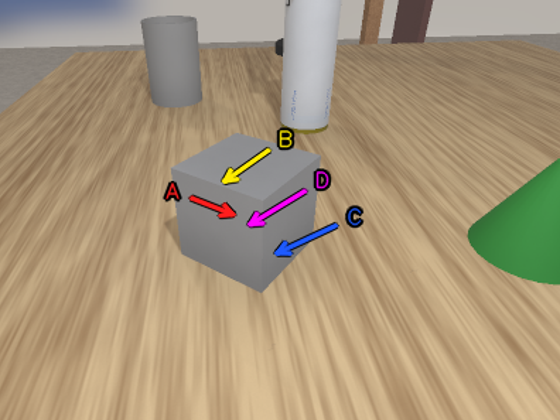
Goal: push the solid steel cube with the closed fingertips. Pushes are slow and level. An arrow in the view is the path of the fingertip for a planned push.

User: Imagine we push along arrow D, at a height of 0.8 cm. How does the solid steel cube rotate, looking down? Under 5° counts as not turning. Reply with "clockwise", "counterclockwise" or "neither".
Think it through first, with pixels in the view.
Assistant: The push goes from (304, 191) to (250, 224).
In the view, it goes mostly left.
The center of mass is at (248, 207). Projected to the push's height, it's at (248, 237).
The push's line passes above the center of mass.
Pushing left, above the center of mass, turns it counterclockwise.
Answer: counterclockwise
